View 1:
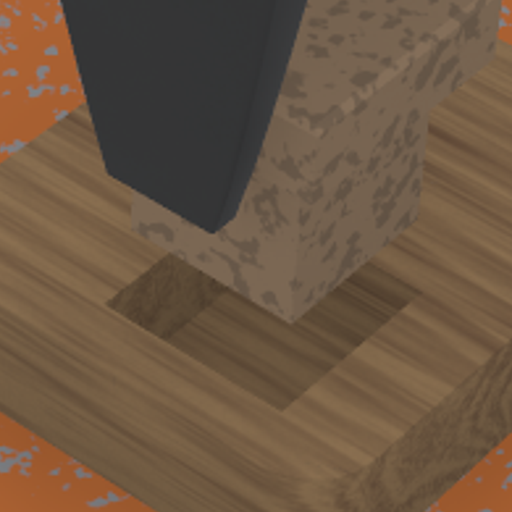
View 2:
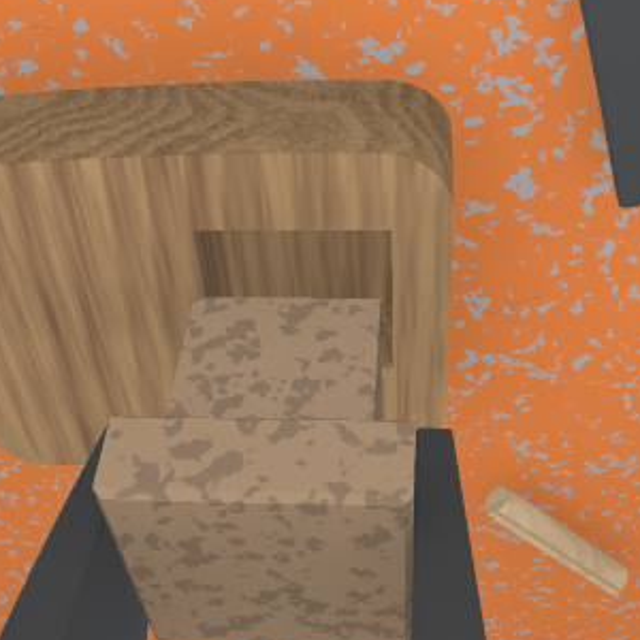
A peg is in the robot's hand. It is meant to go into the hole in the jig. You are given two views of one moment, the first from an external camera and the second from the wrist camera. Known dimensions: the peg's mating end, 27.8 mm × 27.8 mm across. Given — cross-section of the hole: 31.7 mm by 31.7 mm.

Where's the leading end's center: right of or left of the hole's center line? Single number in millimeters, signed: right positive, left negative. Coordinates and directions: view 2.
+0.6
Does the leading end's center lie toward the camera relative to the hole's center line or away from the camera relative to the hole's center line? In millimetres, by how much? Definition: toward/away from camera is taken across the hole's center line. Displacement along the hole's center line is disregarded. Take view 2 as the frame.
1.8 mm toward
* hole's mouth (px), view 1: [263, 298]
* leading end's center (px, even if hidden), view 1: [274, 230]
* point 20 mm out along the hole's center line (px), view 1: [270, 191]
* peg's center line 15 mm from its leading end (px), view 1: [280, 147]
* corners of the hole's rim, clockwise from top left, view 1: [103, 304], [246, 192], [422, 292], [281, 412]
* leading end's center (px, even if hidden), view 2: [294, 357]
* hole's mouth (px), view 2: [298, 302]
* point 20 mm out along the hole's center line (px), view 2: [286, 391]
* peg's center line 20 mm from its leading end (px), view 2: [281, 456]
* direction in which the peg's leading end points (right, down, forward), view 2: [0.02, -0.79, 0.61]
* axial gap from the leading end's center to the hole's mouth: 14.3 mm
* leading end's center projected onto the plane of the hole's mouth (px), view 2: [302, 295]
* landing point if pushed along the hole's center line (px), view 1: [269, 307]
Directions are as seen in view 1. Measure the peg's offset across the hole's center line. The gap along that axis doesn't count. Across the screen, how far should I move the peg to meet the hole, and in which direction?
0.9 mm to the left
